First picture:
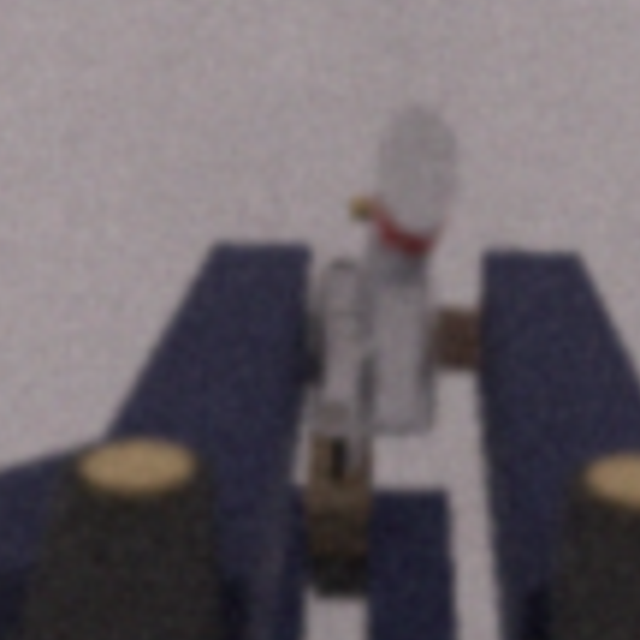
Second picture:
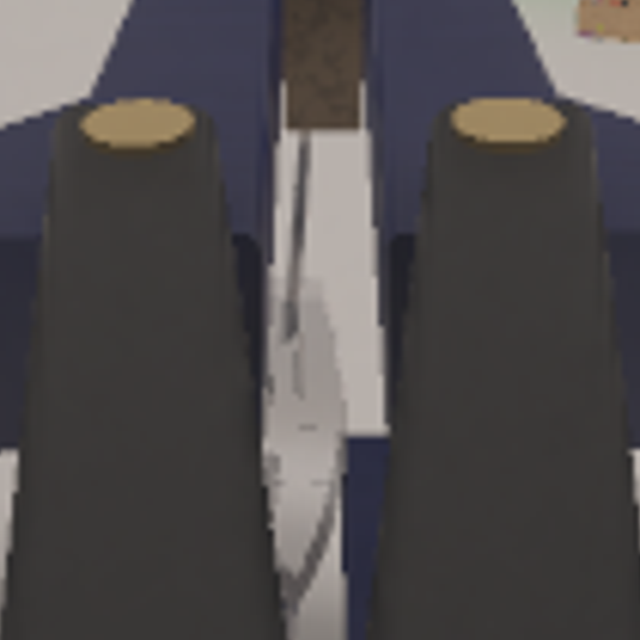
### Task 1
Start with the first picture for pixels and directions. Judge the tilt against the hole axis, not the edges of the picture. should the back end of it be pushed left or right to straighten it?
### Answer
left

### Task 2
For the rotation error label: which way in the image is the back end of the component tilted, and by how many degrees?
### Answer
Right, 4°

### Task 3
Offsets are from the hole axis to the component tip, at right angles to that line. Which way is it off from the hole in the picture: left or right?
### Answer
Right

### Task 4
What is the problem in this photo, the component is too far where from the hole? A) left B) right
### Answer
B

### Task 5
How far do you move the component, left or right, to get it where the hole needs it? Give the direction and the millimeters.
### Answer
1.2 mm left

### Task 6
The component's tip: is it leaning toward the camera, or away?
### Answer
away

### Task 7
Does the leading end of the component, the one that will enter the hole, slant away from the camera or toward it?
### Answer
away
